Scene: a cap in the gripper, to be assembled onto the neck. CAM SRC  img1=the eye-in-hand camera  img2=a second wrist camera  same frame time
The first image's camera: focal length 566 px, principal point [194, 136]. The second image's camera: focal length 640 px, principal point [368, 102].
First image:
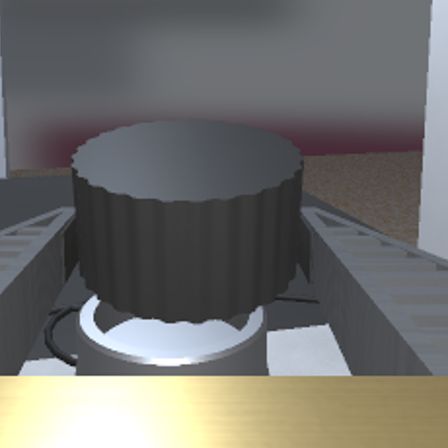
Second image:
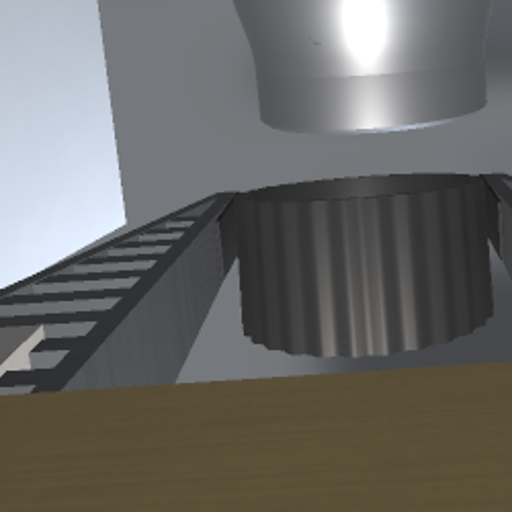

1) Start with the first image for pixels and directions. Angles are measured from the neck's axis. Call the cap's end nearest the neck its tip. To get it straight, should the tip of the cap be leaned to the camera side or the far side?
Lean it 10° to the camera side.
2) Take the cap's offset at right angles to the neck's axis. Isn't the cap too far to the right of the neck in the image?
Yes
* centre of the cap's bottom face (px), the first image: [188, 256]
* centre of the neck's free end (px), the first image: [172, 310]
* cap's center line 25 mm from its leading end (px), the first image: [187, 154]
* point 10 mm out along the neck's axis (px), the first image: [171, 269]
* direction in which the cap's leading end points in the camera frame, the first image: [0.00, 0.95, 0.32]
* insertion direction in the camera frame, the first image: [0.00, 0.99, 0.14]
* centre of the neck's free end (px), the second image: [373, 112]
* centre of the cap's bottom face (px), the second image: [359, 185]
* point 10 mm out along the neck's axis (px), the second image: [377, 161]
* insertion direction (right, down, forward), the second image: [-0.07, -0.99, -0.14]
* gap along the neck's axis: 14.2 mm
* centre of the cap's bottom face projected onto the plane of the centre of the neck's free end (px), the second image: [354, 115]
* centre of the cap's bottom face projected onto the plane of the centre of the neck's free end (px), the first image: [188, 314]
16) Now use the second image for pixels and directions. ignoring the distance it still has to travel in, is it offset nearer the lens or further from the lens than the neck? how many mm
nearer the lens, 2.2 mm
